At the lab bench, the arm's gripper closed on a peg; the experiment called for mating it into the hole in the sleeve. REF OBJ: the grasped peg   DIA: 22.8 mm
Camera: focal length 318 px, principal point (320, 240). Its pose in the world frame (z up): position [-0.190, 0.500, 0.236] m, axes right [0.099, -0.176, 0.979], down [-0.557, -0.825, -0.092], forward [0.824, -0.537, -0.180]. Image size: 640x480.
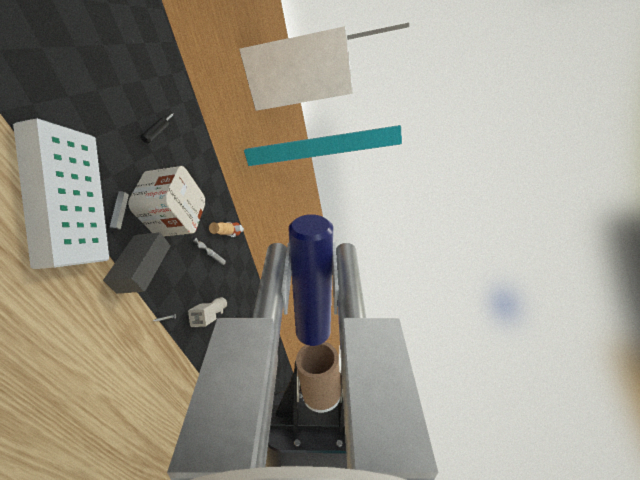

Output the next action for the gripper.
Swing the peg's tail end 4.3° to the left and 3.5° further from the camera, pivoting on its leading end. Then push it straight in.

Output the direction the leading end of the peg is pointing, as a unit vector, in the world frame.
[0.04, -0.98, -0.18]

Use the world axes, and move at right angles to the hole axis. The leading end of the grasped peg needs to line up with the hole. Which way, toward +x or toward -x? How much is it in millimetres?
+x, 0.3 mm

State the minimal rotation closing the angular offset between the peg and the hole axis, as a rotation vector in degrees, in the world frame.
[-5, 0, -2]
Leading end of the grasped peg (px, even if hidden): (313, 332)
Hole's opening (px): (317, 358)
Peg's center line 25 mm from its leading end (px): (312, 307)
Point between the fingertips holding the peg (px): (311, 254)
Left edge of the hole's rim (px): (299, 361)
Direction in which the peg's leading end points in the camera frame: [0.00, 0.80, 0.60]
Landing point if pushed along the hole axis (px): (316, 358)
